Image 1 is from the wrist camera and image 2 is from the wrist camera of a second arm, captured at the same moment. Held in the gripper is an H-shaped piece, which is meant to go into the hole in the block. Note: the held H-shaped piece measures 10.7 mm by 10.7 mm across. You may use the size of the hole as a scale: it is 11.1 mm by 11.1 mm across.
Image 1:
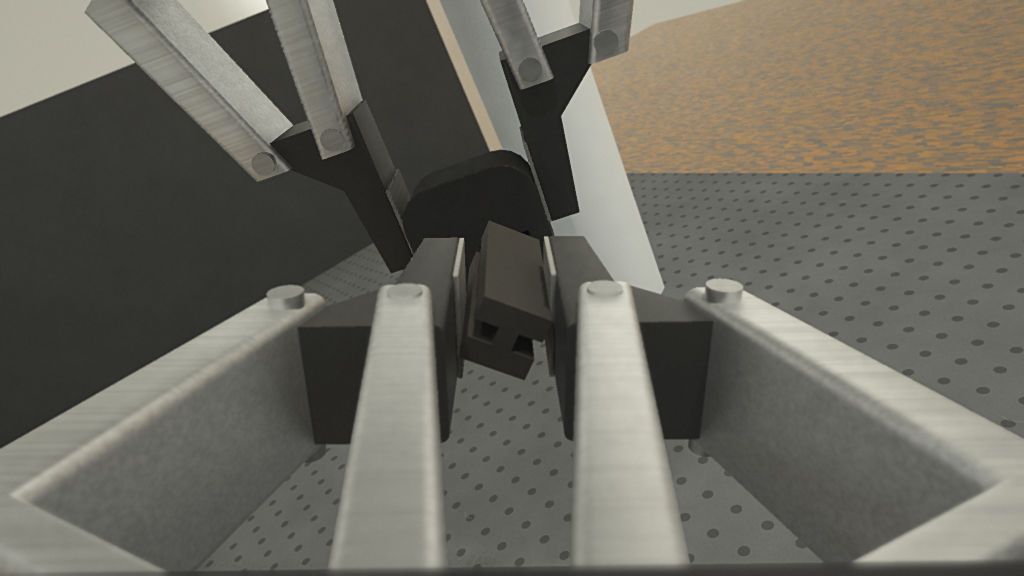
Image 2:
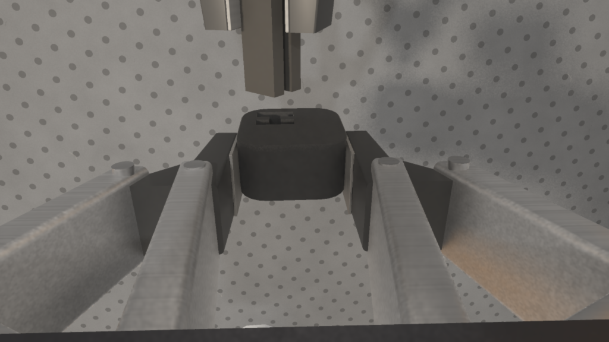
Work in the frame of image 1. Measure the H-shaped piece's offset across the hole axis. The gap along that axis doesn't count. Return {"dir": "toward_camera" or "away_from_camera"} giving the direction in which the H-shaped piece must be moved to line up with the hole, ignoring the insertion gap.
{"dir": "away_from_camera"}
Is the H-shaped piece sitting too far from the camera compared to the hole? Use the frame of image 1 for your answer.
No
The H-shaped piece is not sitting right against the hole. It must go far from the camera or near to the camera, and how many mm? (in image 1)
Far from the camera, by 5.3 mm.
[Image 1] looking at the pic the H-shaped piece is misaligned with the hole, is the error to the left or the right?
to the left
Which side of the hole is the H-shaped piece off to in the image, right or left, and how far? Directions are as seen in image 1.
Left, 1.7 mm
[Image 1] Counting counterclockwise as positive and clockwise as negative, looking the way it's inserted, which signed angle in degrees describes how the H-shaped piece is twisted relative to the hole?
-42°
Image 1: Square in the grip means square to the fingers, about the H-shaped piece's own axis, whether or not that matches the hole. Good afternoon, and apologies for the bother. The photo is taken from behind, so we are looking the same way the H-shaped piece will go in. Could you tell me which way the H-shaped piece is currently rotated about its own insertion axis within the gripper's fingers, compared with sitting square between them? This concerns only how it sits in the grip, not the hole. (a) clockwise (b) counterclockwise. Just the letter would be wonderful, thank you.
a
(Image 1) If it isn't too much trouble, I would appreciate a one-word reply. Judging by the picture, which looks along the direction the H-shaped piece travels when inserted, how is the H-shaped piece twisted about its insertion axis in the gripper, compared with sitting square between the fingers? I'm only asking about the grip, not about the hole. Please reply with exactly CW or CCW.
CW
